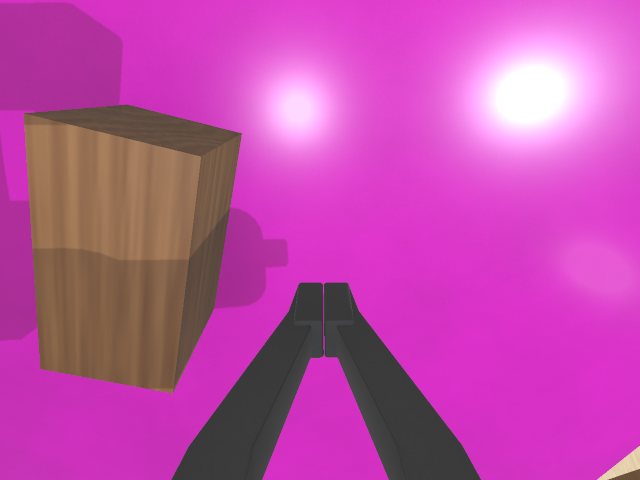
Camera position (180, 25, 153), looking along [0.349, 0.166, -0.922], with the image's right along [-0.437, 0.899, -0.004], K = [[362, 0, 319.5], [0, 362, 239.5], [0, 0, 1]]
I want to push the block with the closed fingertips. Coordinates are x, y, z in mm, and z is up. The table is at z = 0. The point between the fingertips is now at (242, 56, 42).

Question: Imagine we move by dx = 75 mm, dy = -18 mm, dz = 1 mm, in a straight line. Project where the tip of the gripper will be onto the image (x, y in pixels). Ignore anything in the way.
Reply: (204, 423)

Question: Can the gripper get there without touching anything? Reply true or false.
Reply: true
